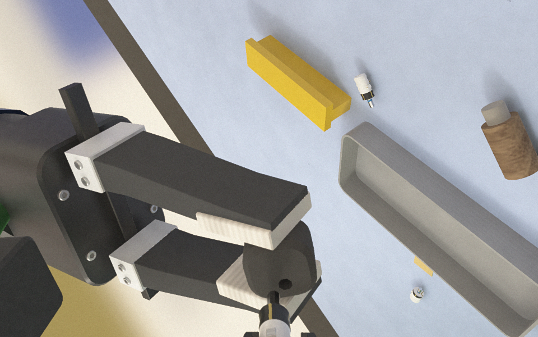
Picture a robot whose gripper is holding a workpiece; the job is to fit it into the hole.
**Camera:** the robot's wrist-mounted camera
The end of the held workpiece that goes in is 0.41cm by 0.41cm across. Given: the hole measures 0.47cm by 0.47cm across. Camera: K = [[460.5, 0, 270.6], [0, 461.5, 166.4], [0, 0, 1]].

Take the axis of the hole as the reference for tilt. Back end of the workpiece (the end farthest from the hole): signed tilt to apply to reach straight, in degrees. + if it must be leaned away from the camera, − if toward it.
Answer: -6°

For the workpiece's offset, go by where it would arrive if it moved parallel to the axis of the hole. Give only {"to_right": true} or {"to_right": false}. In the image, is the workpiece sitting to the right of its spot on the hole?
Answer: {"to_right": false}

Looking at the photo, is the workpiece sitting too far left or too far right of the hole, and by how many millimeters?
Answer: Too far left, 4 mm

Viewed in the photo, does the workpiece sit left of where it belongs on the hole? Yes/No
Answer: Yes

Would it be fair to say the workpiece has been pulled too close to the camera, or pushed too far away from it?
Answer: pushed

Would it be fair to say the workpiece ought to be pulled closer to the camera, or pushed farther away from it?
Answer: pulled

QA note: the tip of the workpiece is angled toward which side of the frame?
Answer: Left

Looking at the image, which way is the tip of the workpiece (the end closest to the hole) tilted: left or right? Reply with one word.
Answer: left

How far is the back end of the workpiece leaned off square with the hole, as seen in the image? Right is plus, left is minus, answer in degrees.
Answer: 2°
